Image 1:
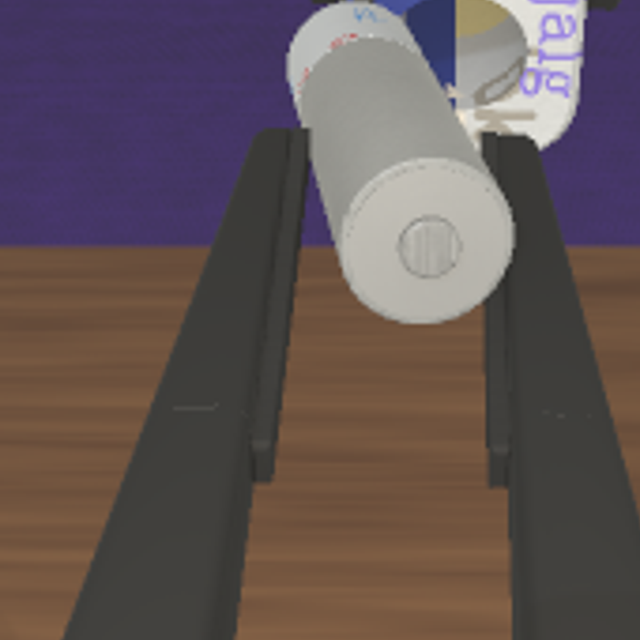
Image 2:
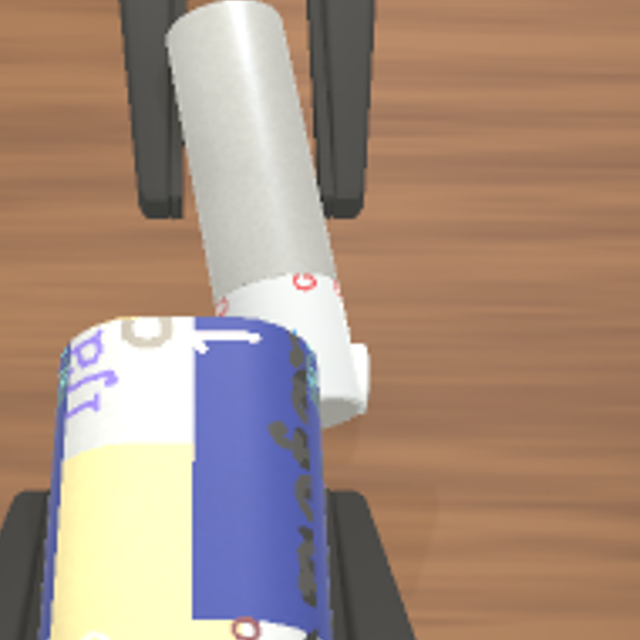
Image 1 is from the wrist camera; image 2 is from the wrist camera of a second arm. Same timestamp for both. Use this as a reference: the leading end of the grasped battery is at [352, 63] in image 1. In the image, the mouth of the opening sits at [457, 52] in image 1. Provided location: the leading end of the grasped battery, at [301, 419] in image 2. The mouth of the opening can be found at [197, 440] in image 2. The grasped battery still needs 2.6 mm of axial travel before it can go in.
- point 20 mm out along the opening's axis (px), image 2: [198, 296]
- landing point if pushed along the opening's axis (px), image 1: [353, 49]
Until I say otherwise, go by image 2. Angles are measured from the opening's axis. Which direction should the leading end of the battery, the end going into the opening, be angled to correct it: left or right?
left
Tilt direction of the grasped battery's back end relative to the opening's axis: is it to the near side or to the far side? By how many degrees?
near side, 18 degrees
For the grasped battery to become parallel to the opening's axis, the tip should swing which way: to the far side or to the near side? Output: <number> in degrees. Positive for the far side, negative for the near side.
-18
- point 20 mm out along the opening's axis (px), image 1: [458, 165]
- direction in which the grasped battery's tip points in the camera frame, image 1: [-0.17, -0.21, 0.96]
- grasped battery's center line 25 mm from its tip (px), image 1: [384, 139]
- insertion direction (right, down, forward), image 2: [-0.01, 0.79, -0.61]
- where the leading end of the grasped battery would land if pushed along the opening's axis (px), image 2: [302, 440]
